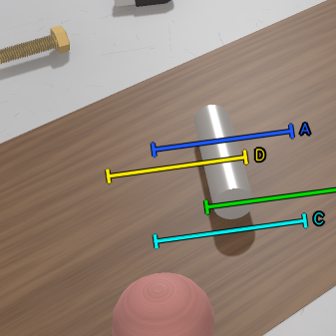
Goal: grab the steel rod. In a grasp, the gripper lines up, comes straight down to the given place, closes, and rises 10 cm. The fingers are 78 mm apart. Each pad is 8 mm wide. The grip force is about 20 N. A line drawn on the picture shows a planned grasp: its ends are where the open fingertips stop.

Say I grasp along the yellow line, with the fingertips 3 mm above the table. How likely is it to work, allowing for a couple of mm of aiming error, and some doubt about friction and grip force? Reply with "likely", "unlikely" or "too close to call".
likely
